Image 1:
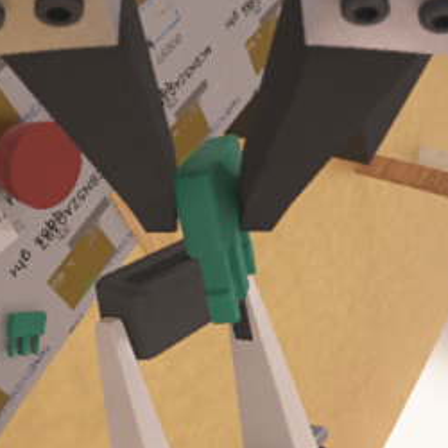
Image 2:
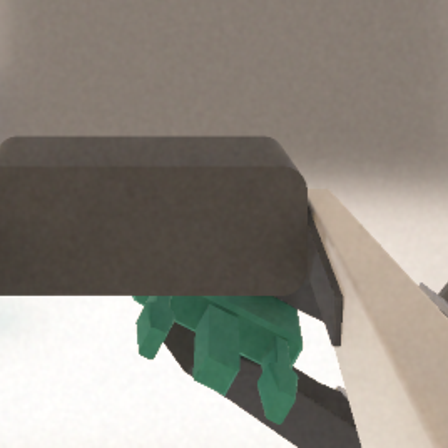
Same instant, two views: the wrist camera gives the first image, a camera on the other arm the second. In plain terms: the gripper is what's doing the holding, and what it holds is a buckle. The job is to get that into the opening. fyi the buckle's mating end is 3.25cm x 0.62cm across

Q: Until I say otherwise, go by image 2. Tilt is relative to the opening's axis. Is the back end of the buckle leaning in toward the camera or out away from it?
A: toward

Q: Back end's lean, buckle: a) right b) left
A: a

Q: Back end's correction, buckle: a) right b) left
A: b

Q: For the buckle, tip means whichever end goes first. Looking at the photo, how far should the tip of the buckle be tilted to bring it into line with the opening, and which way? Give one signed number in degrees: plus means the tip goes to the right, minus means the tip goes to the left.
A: 6°

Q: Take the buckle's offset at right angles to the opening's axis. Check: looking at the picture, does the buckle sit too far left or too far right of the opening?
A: Too far right

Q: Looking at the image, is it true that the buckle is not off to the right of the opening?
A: No

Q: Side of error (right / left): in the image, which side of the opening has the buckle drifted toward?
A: Right

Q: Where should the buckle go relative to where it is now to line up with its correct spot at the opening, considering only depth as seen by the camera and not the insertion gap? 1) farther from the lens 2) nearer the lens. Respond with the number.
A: 2

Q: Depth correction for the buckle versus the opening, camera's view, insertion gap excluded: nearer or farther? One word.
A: nearer
